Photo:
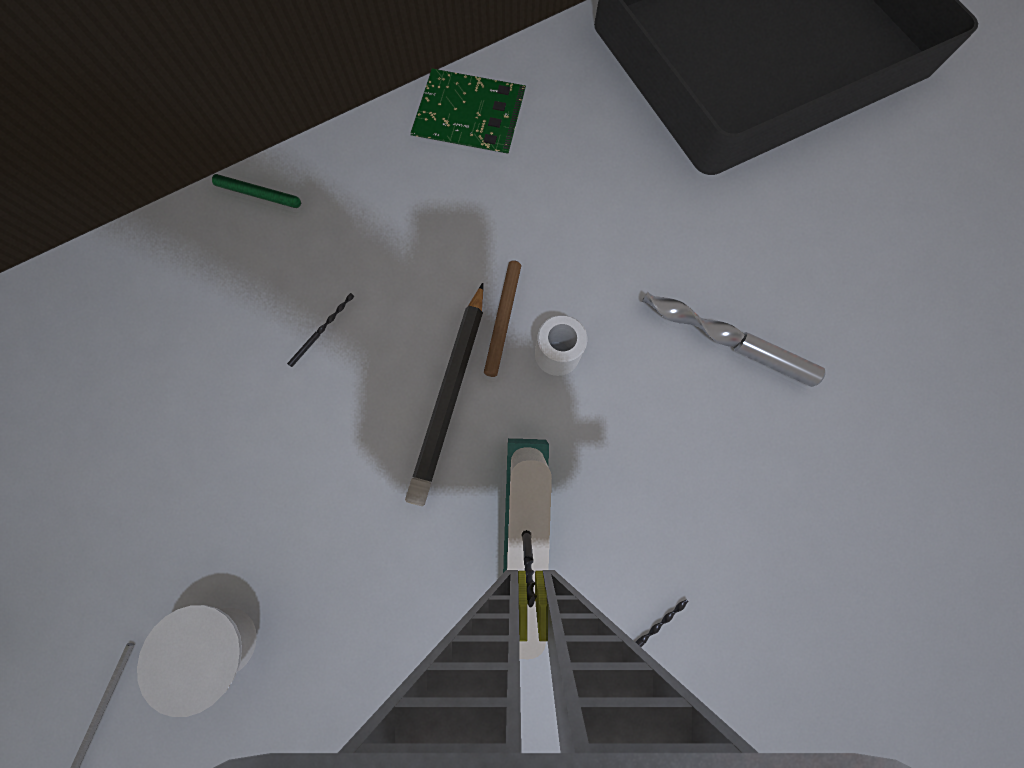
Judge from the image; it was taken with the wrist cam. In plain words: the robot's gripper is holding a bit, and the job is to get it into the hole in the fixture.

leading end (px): (526, 537)
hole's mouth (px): (526, 535)
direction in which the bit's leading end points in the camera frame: [0.00, 0.00, 1.00]
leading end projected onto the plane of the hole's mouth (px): (526, 535)
